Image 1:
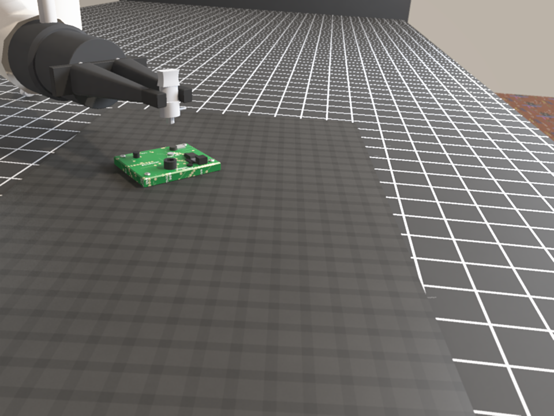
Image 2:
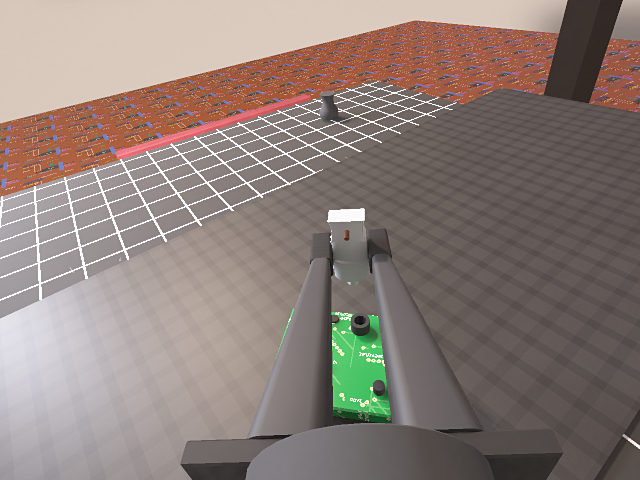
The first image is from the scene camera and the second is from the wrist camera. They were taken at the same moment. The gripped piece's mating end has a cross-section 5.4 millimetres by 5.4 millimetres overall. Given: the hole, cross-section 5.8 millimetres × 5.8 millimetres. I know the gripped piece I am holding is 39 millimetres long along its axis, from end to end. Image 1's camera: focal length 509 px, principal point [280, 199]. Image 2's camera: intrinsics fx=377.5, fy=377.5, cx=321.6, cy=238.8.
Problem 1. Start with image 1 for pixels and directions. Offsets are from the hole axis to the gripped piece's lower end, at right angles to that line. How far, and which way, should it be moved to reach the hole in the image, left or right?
1.1 mm left

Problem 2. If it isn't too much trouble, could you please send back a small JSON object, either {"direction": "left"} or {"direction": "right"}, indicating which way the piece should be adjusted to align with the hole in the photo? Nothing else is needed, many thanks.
{"direction": "left"}

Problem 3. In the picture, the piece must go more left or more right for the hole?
More left

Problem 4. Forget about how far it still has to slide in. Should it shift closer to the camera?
Yes

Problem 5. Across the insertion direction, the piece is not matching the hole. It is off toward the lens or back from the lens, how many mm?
Back from the lens, 1.9 mm.

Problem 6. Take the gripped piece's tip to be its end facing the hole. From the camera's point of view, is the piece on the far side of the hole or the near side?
The far side

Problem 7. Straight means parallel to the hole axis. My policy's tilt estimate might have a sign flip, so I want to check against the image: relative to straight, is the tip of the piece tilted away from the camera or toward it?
The tip is tilted toward the camera.

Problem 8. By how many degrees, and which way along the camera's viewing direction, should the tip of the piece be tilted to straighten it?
3.1° away from the camera
